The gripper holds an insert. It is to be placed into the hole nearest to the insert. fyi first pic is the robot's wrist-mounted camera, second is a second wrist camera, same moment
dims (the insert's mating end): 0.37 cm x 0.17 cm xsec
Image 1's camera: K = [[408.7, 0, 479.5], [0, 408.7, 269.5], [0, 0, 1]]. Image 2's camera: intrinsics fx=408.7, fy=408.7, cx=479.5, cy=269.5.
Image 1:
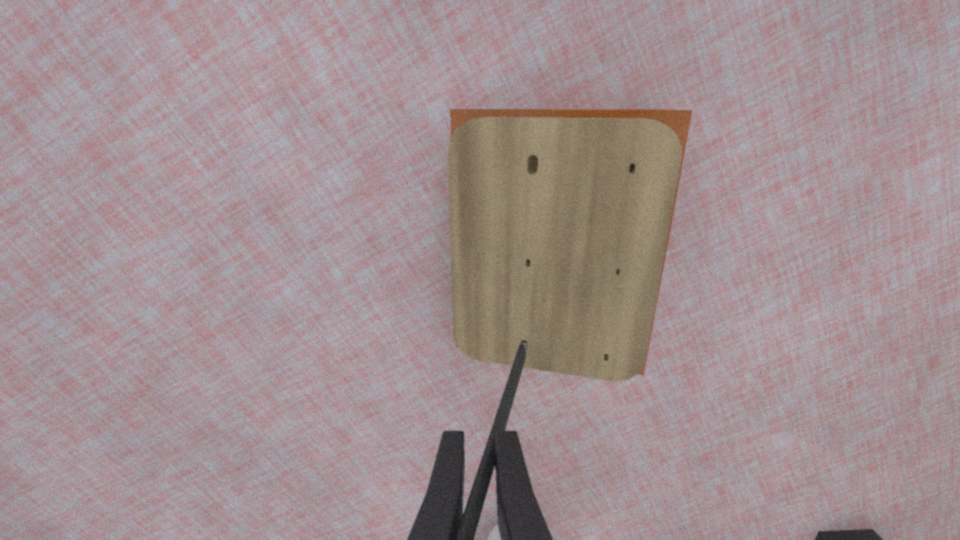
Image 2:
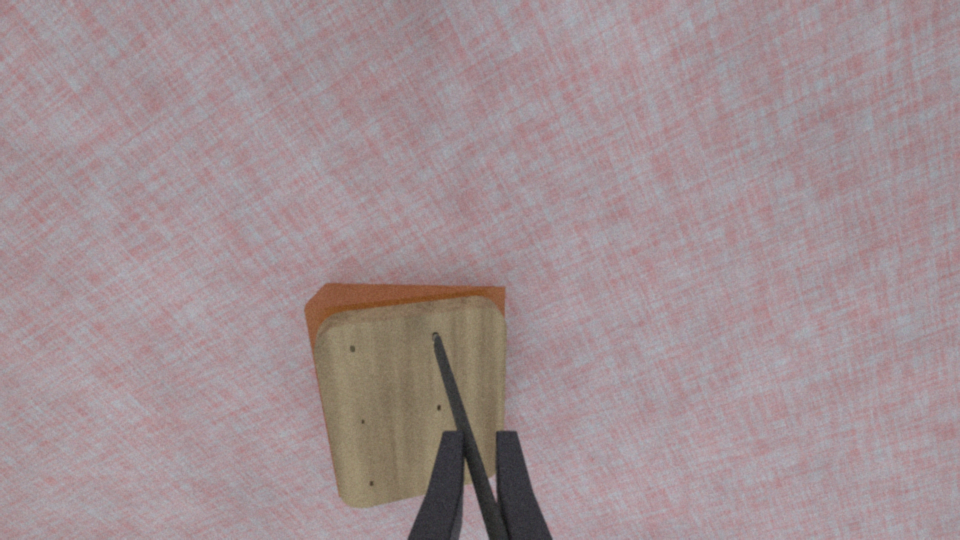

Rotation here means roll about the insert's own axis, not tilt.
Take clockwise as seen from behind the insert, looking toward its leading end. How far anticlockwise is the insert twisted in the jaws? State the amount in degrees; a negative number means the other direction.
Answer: 0
